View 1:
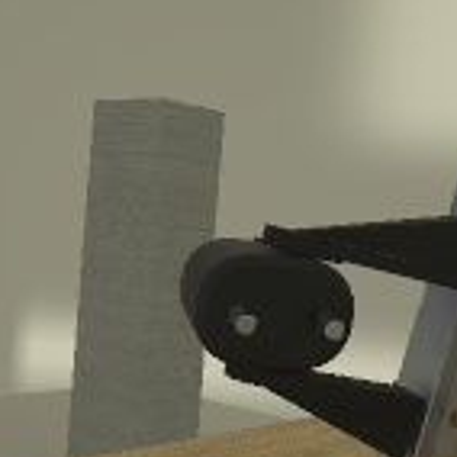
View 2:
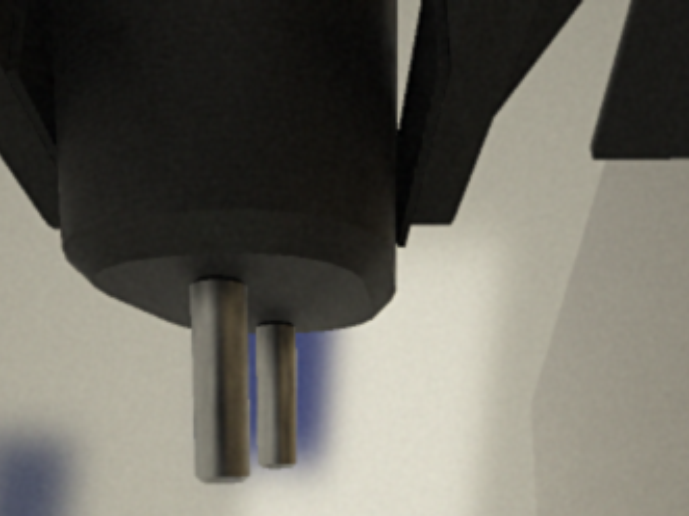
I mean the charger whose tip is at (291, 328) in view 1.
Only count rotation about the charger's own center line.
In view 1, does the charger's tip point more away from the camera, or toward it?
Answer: Toward

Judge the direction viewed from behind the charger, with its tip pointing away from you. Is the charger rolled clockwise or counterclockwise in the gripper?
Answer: Clockwise
